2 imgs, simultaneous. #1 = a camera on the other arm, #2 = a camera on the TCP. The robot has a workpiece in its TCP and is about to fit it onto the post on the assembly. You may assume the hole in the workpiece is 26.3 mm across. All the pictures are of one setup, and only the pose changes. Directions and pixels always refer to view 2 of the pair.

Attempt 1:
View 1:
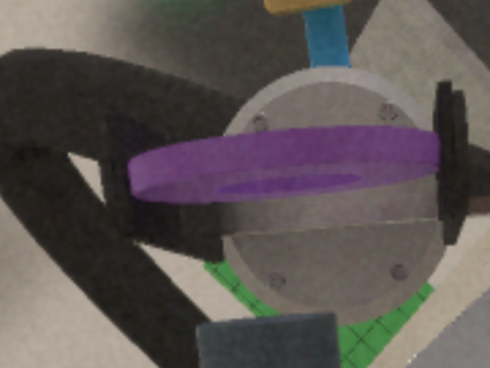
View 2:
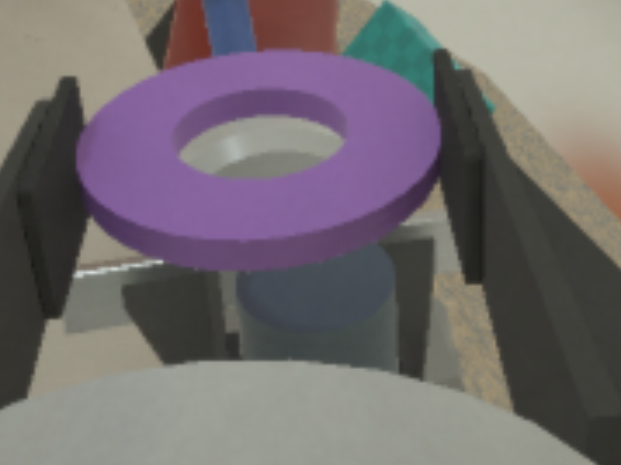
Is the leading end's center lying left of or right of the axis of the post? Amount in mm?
6.6 mm left
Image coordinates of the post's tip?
(315, 277)
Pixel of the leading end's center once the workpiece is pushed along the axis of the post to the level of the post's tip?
(274, 281)
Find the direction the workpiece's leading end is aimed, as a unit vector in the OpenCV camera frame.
[0.03, 0.90, 0.43]
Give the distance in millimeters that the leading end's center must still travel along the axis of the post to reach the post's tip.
23.1 mm

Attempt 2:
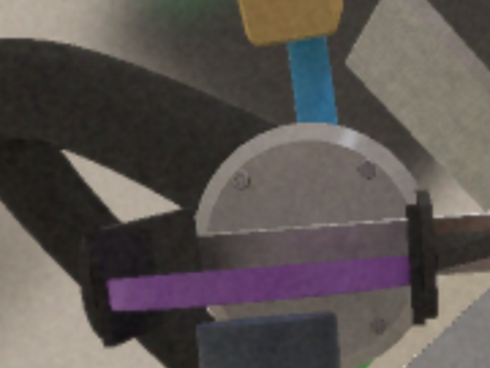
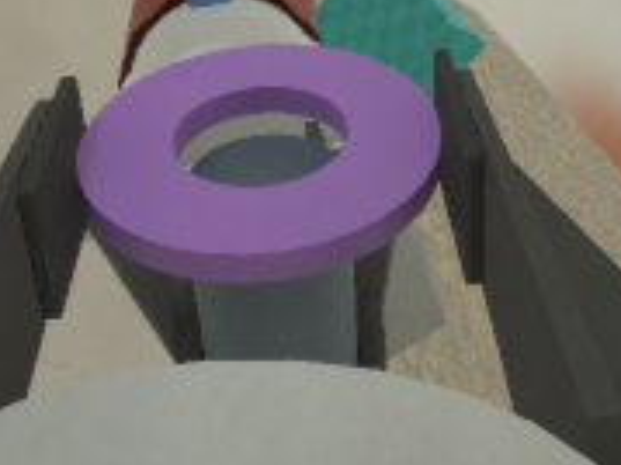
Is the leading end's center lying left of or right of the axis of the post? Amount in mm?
0.0 mm
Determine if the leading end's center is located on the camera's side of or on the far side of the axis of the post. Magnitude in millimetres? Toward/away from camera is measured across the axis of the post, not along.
0.2 mm to the camera's side
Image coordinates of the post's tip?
(265, 182)
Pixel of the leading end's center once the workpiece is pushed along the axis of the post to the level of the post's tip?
(265, 182)
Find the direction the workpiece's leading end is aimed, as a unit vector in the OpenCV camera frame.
[0.03, 0.87, 0.48]
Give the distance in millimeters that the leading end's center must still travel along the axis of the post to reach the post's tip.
4.2 mm

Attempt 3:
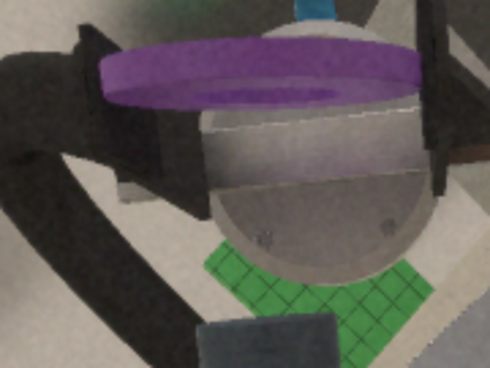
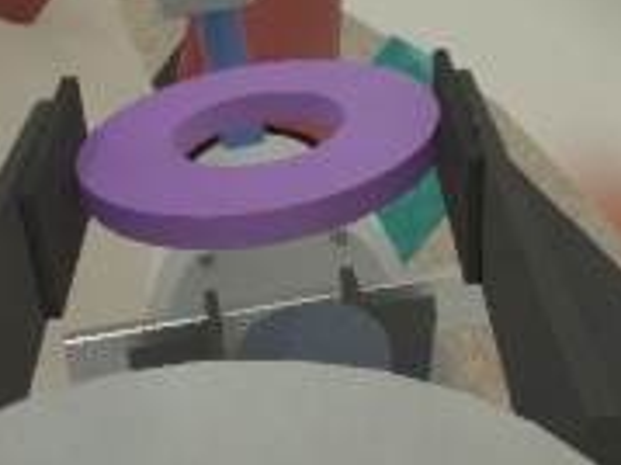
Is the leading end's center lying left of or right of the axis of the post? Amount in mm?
4.2 mm left
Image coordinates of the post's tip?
(311, 351)
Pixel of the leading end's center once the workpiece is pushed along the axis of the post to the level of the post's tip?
(286, 353)
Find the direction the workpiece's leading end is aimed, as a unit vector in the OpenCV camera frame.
[0.12, 0.94, 0.32]
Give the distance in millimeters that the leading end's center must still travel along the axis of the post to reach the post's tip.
37.9 mm

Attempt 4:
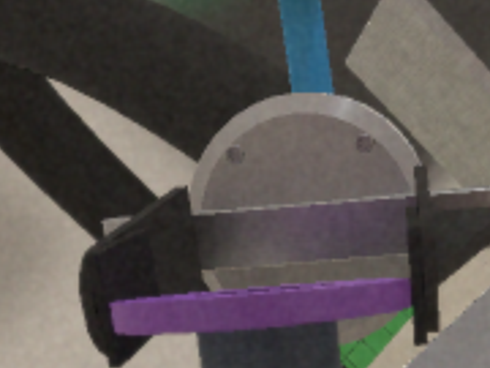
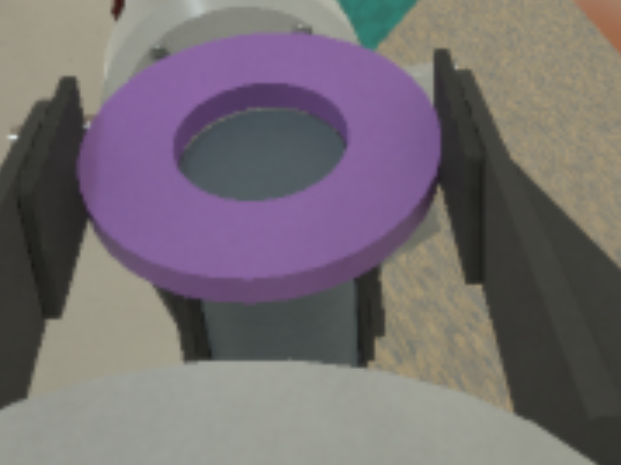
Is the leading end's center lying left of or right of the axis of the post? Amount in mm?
0.0 mm
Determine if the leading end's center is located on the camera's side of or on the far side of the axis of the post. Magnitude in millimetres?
0.0 mm
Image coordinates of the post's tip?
(264, 164)
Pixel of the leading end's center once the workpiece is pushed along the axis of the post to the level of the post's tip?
(264, 164)
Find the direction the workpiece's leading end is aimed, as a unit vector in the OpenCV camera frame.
[0.03, 0.81, 0.59]
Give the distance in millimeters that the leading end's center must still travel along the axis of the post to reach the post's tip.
0.3 mm
